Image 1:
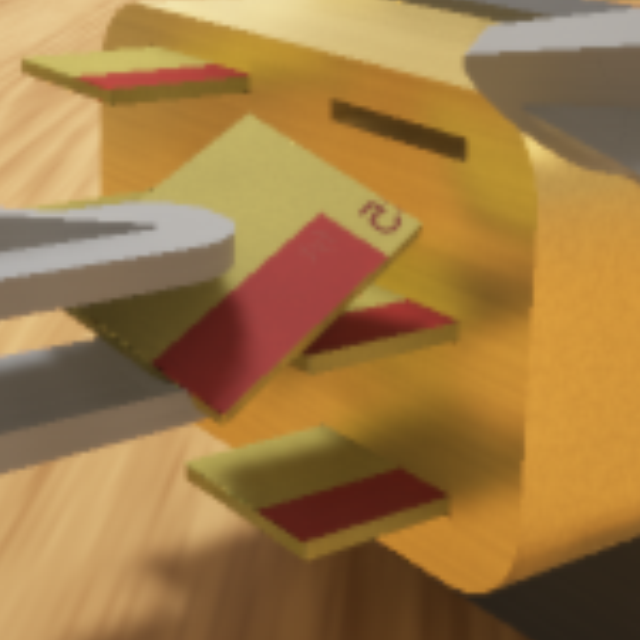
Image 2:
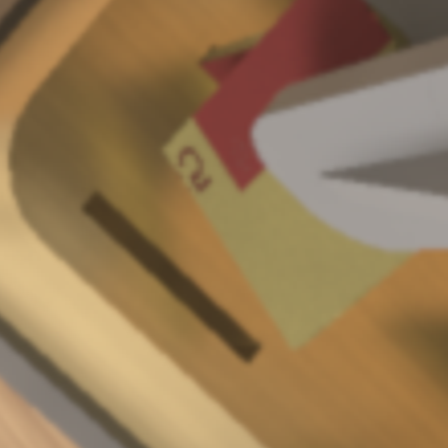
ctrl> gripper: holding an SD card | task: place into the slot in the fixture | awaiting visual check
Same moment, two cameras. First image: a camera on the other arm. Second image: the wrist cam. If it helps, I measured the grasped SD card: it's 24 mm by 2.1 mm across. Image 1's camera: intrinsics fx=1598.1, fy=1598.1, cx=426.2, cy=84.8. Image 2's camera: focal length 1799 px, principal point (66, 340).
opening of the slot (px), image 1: (394, 128)
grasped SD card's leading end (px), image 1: (333, 173)
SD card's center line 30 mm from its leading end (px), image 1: (142, 340)
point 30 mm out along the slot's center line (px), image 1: (157, 158)
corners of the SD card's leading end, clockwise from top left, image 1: (250, 112), (423, 222), (421, 235), (249, 126)
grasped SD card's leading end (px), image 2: (233, 246)
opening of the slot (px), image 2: (173, 279)
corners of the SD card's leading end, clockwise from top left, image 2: (162, 150), (177, 145), (306, 344), (291, 351)
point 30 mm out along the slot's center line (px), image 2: (315, 268)
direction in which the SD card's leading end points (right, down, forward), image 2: [-0.42, 0.44, 0.80]
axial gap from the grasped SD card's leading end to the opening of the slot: 8.0 mm
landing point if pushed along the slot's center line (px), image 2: (199, 250)
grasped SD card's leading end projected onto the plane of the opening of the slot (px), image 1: (391, 164)
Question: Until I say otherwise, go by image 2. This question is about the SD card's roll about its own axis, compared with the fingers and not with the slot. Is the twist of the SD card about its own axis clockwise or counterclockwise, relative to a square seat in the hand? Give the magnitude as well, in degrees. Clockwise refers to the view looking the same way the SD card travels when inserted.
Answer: clockwise, 23.6°
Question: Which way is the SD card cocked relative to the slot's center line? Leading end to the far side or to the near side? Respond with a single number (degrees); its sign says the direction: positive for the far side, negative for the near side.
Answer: -9.6
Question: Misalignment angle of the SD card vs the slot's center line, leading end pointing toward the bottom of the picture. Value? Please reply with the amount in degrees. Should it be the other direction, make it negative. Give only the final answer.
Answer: +25.2
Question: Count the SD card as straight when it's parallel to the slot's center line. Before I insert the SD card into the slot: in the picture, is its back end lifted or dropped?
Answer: Lifted
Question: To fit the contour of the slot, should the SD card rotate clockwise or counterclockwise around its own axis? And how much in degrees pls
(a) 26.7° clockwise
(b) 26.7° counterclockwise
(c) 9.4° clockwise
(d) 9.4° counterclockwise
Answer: b
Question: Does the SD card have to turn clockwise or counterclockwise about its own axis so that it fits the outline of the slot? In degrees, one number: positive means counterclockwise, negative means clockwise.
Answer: +26.7
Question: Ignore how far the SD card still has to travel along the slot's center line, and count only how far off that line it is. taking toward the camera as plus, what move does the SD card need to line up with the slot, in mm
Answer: +3.2 mm
